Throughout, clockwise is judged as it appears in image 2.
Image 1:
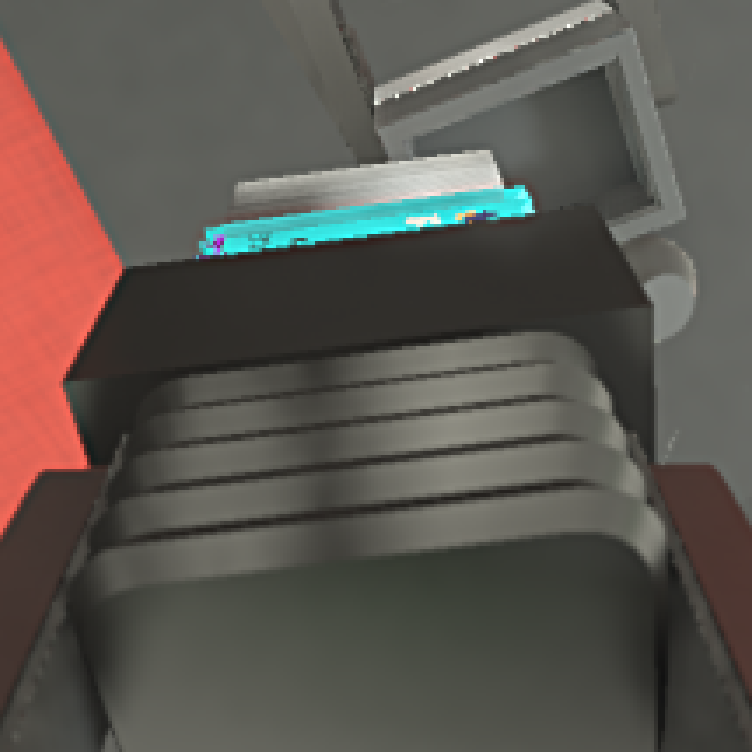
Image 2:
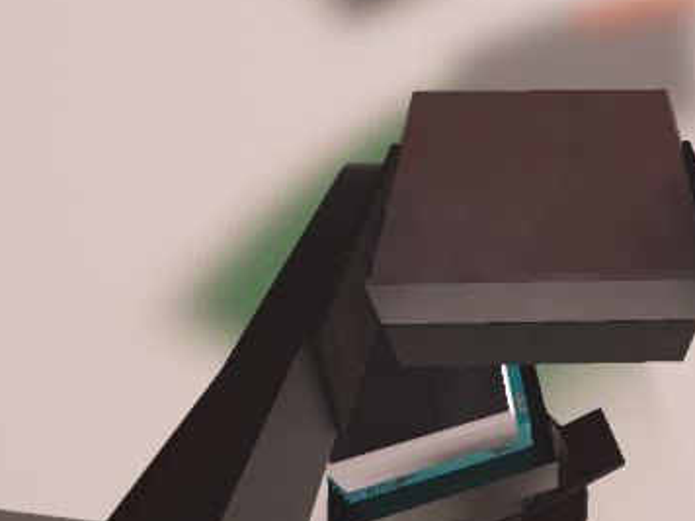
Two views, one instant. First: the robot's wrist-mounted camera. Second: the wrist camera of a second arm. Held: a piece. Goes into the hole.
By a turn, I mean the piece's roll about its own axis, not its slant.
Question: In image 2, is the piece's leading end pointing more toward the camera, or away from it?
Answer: toward
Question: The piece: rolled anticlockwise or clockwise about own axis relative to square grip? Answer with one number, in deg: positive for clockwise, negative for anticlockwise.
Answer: 8
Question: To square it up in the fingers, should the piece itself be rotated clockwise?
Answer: no
